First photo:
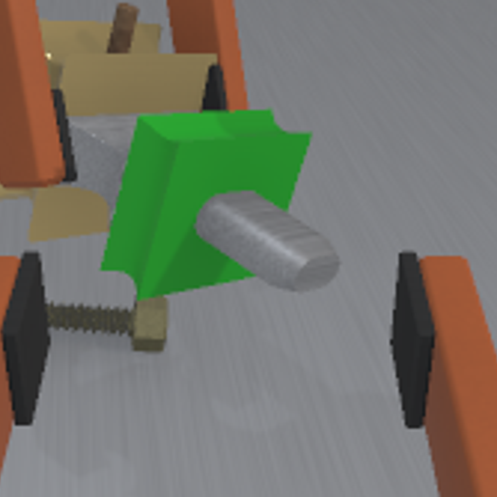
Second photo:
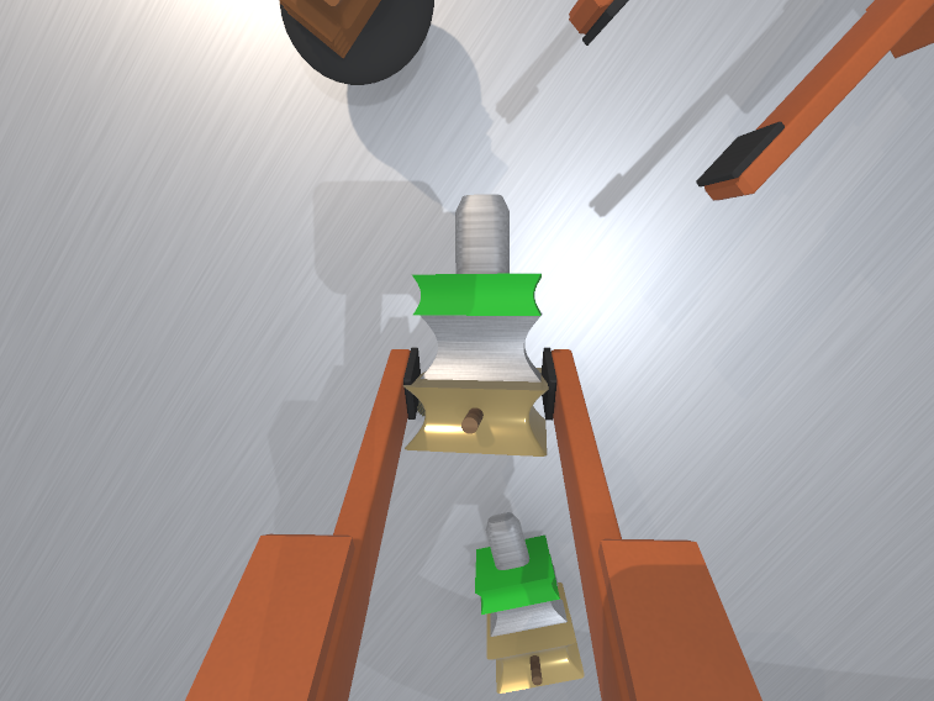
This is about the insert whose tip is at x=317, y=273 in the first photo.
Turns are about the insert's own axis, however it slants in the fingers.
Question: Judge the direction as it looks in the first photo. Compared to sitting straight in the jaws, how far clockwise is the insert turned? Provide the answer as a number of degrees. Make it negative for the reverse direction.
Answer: 7

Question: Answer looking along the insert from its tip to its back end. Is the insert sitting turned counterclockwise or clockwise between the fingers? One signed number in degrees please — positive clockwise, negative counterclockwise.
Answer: 7

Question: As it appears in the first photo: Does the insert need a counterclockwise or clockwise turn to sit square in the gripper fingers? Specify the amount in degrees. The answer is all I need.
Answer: counterclockwise, 7 deg

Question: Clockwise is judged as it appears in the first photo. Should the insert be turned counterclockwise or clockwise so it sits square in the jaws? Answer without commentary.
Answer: counterclockwise
